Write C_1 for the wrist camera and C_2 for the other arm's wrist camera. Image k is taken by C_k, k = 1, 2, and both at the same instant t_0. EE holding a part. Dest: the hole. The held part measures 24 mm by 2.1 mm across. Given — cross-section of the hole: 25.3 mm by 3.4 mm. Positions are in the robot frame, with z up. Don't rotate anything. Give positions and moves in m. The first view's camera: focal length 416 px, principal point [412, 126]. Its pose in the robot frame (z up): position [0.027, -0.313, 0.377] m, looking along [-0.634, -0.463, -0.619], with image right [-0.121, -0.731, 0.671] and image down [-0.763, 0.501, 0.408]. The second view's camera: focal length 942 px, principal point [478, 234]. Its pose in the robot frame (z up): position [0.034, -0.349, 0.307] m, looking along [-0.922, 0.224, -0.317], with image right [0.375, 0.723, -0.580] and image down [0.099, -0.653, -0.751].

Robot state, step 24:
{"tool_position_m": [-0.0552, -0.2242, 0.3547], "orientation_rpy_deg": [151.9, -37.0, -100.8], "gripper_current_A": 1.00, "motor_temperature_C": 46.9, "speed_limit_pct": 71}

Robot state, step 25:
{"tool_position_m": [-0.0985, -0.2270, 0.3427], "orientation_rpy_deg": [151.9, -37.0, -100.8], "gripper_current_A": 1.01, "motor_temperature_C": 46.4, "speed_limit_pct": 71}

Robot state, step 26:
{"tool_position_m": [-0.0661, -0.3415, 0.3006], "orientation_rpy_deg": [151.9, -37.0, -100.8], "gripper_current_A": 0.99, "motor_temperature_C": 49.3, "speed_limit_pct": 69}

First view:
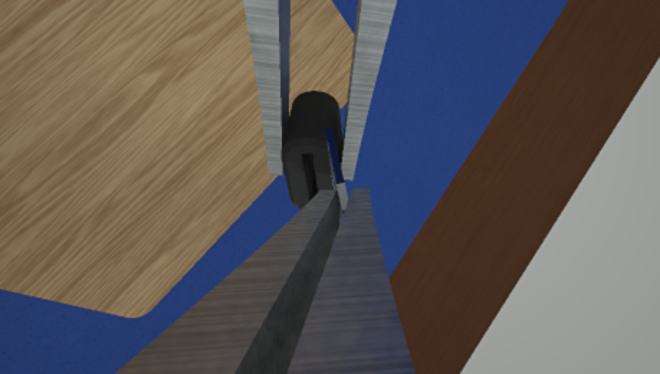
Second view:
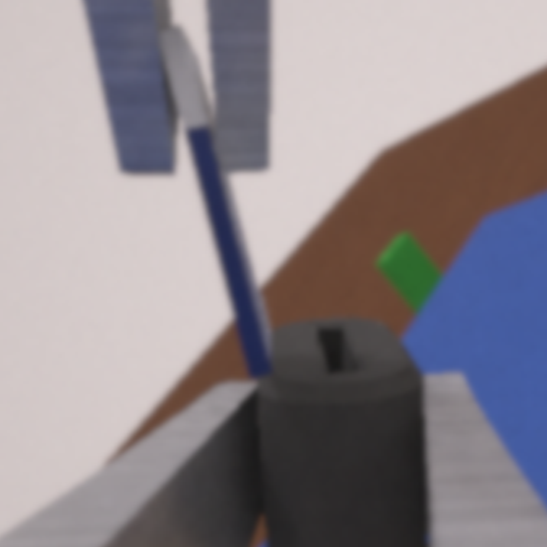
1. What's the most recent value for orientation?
[151.9, -37.0, -100.8]

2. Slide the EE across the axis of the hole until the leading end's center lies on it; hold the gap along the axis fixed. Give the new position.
[-0.0796, -0.3327, 0.2939]
